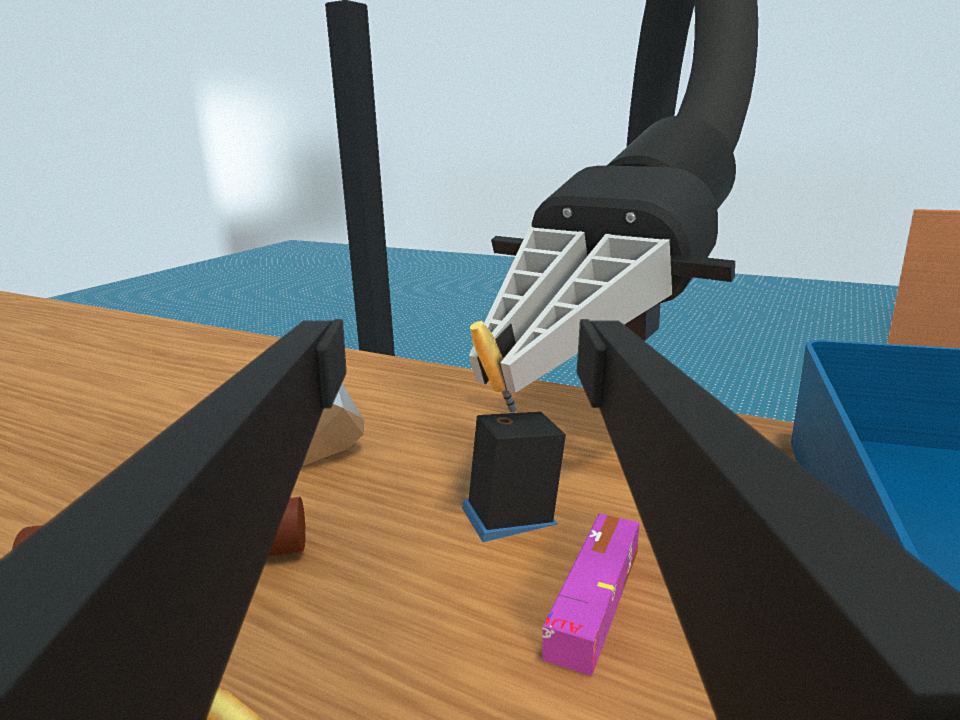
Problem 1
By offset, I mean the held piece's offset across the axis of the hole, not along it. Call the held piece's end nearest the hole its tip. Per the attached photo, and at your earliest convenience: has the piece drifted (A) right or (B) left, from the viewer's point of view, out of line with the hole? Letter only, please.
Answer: A
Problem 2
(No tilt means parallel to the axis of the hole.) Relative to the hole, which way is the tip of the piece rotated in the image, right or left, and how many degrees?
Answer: Right, 24.6 degrees
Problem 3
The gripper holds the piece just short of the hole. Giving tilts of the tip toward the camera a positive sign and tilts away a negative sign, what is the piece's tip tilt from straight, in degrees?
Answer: -16.4°
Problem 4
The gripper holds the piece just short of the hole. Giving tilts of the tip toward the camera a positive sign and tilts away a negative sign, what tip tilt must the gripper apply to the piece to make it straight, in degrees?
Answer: +16.4°
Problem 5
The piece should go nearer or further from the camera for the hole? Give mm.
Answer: Nearer, 7.6 mm.
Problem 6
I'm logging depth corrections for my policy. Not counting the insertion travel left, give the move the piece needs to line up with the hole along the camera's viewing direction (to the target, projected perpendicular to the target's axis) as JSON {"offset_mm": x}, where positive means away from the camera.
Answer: {"offset_mm": -7.6}
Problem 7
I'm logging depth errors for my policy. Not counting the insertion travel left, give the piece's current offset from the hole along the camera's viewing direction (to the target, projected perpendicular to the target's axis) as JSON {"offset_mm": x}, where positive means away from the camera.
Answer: {"offset_mm": 7.6}
